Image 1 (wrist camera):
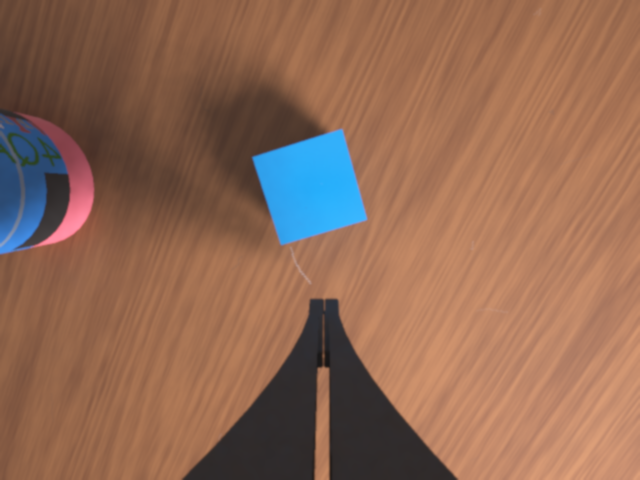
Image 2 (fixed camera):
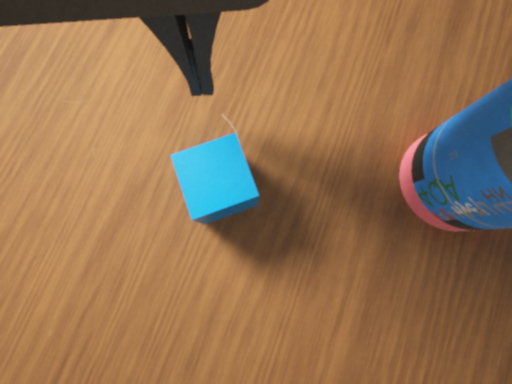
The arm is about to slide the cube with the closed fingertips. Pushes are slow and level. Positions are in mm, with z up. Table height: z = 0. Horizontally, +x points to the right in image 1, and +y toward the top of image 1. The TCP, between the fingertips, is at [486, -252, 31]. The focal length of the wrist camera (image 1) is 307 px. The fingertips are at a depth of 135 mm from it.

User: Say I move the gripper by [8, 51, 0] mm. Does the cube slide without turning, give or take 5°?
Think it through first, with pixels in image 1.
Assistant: The push goes from [324, 305] to [344, 188].
In image 1, it goes mostly up.
The center of mass is at [312, 188].
The push's line passes right of the center of mass.
Pushing up, right of the center of mass, turns it counterclockwise.
Answer: No
